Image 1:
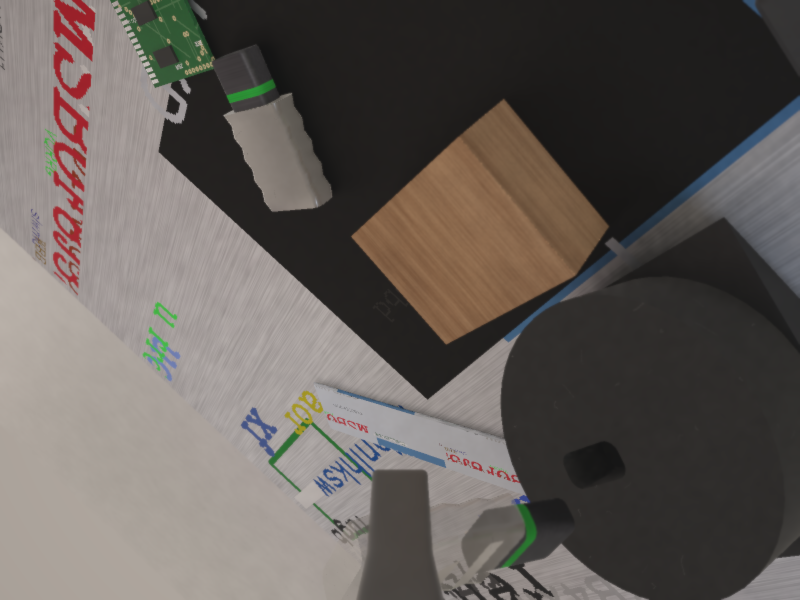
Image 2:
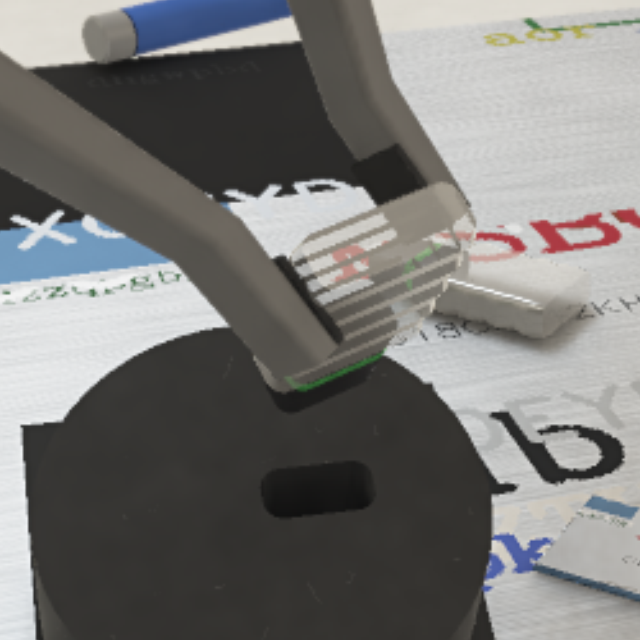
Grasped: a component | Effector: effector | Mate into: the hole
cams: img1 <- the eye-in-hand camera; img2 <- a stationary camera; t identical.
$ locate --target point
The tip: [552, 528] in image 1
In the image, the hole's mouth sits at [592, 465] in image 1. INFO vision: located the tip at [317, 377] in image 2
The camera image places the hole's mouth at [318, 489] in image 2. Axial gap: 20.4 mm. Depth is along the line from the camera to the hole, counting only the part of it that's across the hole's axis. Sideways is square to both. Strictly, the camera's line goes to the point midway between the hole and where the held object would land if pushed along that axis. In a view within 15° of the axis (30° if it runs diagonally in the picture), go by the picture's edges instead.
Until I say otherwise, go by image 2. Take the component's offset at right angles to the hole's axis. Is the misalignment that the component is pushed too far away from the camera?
Yes
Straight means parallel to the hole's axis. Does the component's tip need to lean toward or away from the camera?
It needs to lean toward the camera.
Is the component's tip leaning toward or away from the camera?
It's leaning away from the camera.
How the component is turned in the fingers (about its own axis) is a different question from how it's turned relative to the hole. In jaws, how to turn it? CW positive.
-23°
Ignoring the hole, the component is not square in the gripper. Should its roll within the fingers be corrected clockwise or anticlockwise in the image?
Anticlockwise
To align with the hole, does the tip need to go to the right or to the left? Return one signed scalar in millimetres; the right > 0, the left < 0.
1.8
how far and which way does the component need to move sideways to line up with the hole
1.8 mm right
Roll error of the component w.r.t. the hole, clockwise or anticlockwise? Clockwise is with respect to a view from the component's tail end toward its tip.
Anticlockwise
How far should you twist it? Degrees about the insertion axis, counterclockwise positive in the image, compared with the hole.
-21
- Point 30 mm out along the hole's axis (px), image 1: [508, 512]
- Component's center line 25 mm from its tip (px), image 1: [455, 546]
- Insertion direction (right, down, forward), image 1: [0.78, -0.19, 0.59]
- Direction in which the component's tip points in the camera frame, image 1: [0.90, 0.00, 0.43]
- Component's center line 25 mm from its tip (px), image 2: [350, 312]
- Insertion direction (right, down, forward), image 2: [-0.09, 0.65, 0.75]
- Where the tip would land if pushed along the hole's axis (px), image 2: [310, 451]
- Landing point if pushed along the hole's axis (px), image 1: [607, 494]
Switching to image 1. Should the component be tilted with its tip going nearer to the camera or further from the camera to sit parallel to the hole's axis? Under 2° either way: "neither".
Further
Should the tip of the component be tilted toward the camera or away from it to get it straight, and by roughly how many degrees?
Away from the camera, 3°
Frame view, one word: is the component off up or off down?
down
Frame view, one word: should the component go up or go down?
up
